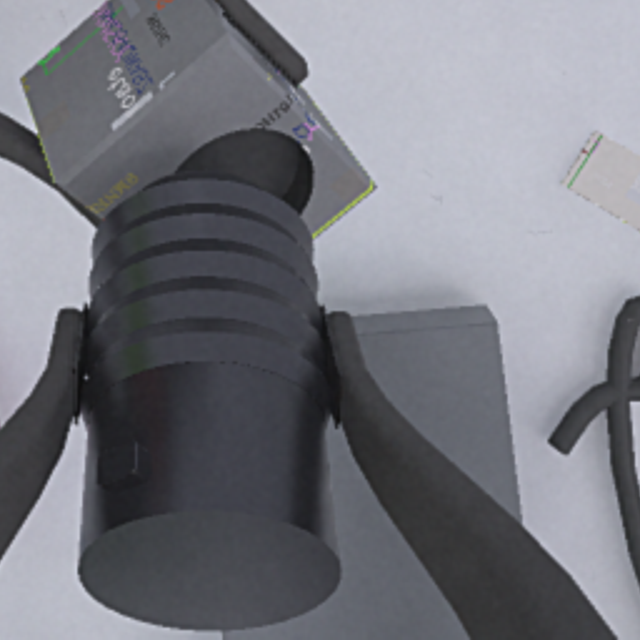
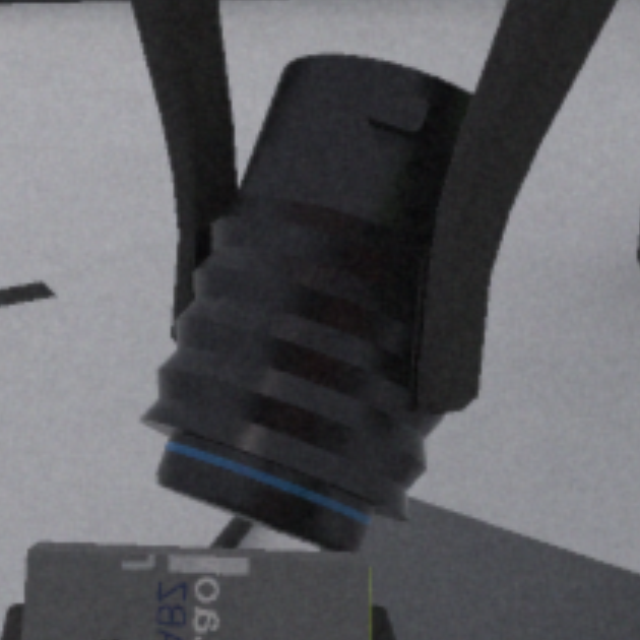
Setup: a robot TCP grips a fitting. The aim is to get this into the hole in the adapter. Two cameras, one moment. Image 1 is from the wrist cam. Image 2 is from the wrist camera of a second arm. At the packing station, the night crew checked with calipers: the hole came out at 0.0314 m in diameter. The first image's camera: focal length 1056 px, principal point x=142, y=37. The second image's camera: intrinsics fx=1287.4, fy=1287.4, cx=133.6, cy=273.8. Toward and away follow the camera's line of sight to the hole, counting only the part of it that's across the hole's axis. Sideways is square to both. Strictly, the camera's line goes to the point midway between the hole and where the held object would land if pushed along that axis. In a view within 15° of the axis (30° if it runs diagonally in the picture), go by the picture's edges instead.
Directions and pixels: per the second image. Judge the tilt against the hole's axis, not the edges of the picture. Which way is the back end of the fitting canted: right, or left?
It's canted right.
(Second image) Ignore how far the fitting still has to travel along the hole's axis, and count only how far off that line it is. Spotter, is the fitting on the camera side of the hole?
Yes
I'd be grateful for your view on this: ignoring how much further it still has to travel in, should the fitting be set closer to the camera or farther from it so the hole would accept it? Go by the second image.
farther
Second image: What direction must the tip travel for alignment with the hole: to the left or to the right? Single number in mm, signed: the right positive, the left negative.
-7.4
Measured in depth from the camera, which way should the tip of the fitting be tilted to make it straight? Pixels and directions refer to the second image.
Toward the camera
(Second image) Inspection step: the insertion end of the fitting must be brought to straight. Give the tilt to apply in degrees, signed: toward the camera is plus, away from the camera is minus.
4°
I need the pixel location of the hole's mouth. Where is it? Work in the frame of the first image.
x=238, y=196
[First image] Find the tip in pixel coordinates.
x=201, y=224
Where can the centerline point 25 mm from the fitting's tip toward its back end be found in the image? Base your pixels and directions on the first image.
x=203, y=338
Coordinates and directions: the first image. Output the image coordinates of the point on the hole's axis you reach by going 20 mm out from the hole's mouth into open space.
x=277, y=265
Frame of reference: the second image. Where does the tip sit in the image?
x=253, y=521
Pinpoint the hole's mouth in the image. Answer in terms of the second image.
x=200, y=560
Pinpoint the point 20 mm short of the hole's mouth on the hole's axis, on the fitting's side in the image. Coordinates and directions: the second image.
x=203, y=423
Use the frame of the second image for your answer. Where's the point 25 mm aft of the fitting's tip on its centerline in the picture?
x=312, y=356
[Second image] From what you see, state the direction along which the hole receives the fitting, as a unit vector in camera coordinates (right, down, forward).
[-0.04, 0.96, -0.27]
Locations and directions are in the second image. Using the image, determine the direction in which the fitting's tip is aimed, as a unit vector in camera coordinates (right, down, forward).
[-0.35, 0.92, -0.16]
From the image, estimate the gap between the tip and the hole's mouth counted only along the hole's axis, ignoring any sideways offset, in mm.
5.4
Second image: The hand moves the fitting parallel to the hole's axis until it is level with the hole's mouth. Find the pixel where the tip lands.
x=252, y=560
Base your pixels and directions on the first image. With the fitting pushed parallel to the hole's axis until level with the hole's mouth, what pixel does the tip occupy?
x=192, y=206
